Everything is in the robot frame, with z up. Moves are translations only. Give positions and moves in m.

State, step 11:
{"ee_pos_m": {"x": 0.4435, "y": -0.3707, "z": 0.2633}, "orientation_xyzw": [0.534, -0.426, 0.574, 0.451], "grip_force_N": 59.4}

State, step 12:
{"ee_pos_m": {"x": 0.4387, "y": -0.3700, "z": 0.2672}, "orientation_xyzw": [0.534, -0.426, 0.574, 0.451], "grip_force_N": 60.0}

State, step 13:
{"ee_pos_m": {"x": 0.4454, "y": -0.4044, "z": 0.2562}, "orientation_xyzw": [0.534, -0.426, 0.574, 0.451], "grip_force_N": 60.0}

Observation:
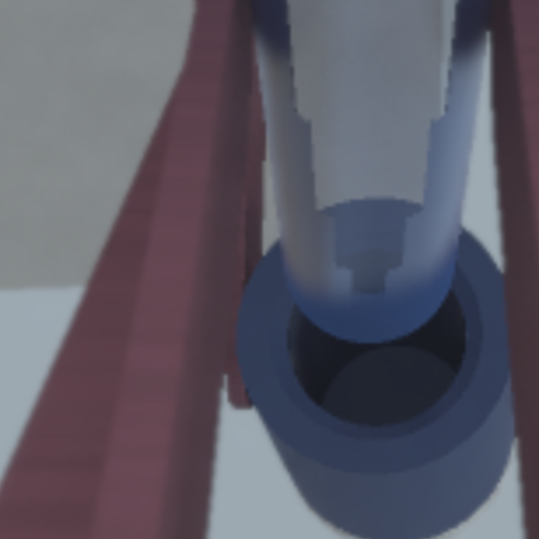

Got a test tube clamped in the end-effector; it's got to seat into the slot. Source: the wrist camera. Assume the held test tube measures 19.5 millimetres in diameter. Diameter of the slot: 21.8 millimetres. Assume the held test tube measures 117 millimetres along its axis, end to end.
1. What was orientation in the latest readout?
[0.534, -0.426, 0.574, 0.451]
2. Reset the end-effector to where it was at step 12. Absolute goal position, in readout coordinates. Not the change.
{"x": 0.4387, "y": -0.3700, "z": 0.2672}
